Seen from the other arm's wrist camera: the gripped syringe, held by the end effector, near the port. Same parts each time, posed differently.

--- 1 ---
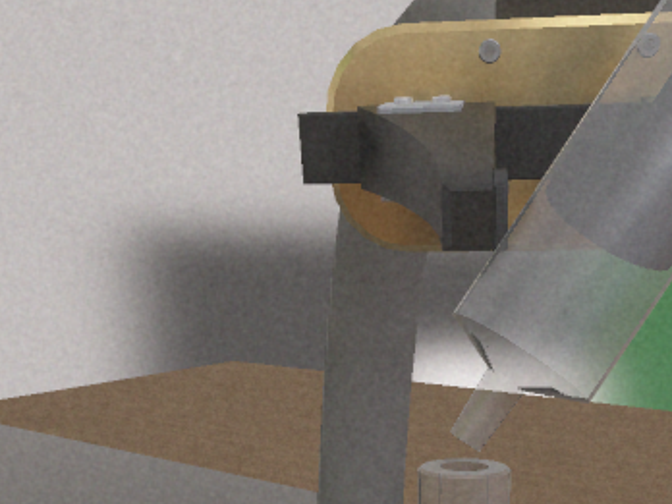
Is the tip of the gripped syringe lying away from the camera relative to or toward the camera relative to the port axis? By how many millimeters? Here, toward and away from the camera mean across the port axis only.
0 mm
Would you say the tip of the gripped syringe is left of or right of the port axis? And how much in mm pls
0 mm
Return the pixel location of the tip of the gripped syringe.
[464, 442]
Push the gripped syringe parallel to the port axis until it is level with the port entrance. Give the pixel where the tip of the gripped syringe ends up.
[464, 465]

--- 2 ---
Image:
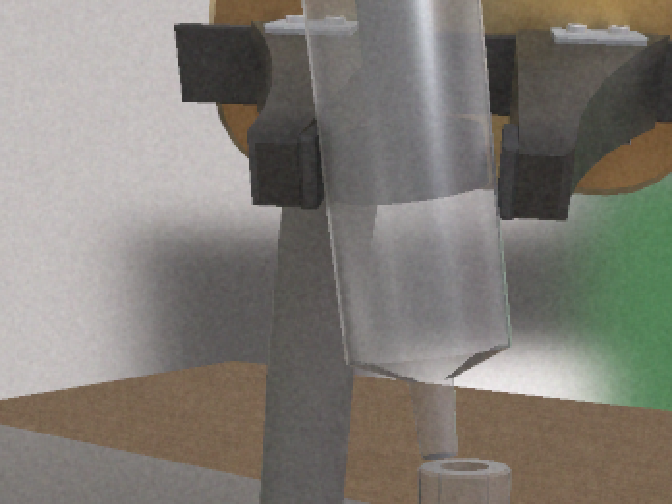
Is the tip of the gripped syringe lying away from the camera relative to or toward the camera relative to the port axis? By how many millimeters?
2 mm toward
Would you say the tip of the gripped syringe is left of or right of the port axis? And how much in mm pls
3 mm left
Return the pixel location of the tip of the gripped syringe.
[439, 455]
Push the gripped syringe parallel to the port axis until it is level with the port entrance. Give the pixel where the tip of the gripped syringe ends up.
[439, 469]

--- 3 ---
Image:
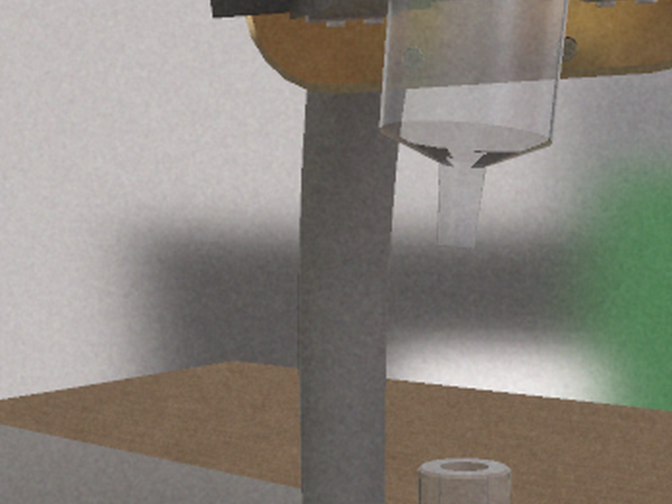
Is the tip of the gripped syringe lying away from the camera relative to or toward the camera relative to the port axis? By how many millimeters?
0 mm
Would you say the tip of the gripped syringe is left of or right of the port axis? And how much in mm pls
1 mm left
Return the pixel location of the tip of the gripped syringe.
[455, 247]
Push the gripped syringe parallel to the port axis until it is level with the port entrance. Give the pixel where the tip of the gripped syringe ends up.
[453, 466]
